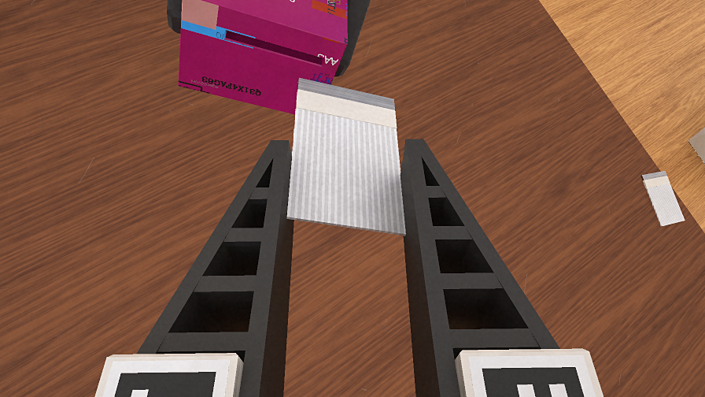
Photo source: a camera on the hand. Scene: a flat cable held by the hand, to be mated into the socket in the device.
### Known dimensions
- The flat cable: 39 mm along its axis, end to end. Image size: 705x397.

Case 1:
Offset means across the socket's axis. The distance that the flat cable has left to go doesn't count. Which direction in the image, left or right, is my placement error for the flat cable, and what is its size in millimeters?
Right, 18 mm

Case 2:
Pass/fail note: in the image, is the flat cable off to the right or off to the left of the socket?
Off to the right

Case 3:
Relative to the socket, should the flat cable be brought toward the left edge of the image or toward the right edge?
It should be brought toward the left edge.

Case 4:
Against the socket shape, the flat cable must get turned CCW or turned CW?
CW

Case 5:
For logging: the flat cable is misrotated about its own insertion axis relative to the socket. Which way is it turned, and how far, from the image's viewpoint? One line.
counterclockwise 3.2 degrees

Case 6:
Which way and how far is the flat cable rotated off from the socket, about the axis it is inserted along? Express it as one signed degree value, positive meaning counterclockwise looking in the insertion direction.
+3.2°

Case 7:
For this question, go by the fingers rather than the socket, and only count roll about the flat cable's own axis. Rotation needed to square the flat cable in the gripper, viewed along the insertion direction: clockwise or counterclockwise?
Counterclockwise

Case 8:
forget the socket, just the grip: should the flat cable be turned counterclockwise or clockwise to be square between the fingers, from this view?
counterclockwise
